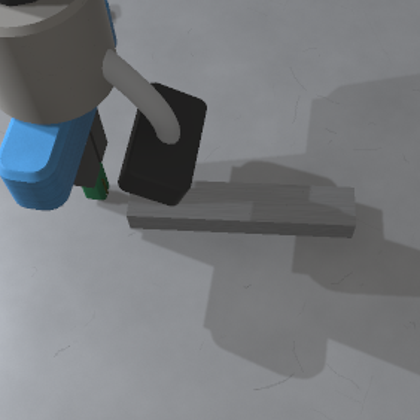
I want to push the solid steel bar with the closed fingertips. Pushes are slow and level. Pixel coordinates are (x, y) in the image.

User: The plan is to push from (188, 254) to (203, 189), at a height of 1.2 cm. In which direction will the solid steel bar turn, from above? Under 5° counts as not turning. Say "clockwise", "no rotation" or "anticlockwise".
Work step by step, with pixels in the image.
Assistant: In the image, it goes mostly up.
The center of mass is at (241, 208).
The push's line passes left of the center of mass.
Pushing up, left of the center of mass, turns it clockwise.
Answer: clockwise
